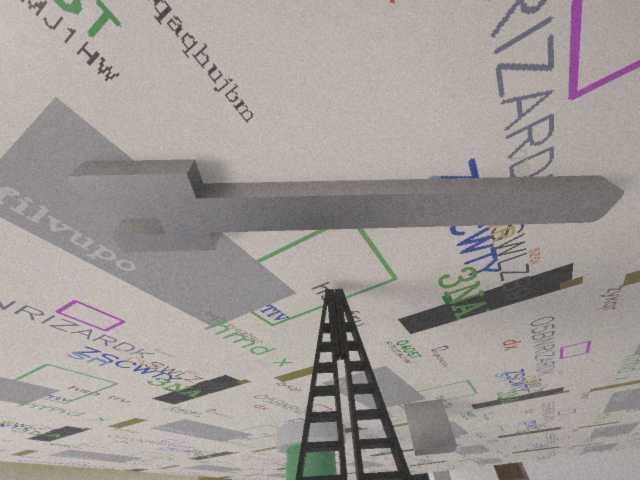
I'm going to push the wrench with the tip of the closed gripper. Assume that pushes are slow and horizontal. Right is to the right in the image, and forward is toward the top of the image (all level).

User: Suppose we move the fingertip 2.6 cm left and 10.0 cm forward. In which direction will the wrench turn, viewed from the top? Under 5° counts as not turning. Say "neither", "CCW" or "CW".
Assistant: CW

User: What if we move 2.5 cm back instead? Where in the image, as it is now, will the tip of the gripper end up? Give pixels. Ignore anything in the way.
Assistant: [332, 317]

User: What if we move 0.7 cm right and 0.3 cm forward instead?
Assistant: [348, 288]

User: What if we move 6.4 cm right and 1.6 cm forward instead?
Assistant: [471, 268]

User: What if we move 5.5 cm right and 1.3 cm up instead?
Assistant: [450, 310]
